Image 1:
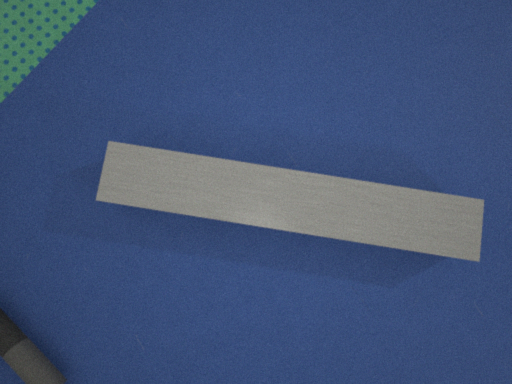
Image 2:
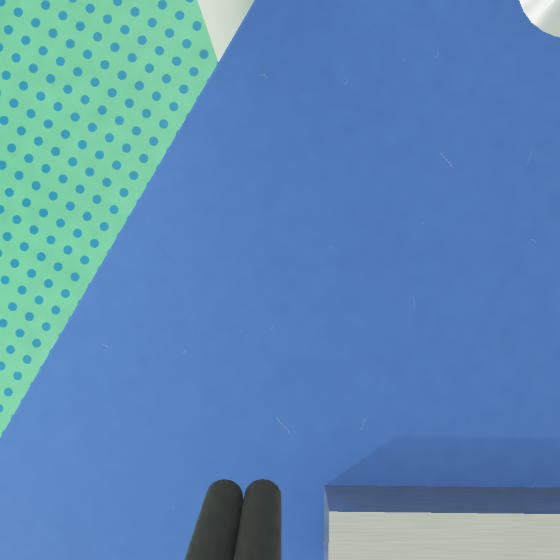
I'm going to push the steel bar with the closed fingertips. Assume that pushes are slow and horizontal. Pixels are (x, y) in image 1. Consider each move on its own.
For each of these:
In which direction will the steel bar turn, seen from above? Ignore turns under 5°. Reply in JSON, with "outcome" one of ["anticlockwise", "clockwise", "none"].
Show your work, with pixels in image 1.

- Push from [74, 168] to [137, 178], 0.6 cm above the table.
Center of mass: [287, 201]
The line of the push goes through the center of mass.
That leaves almost no lever to turn it.
Answer: {"outcome": "none"}

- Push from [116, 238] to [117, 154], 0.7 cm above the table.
Center of mass: [287, 201]
Looking along the push, its line passes 12.2 cm left of the center of mass.
Pushing on the left turns it clockwise.
Answer: {"outcome": "clockwise"}

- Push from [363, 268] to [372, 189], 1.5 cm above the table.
Center of mass: [287, 201]
Looking along the push, its line passes 5.7 cm right of the center of mass.
Pushing on the right turns it counterclockwise.
Answer: {"outcome": "anticlockwise"}
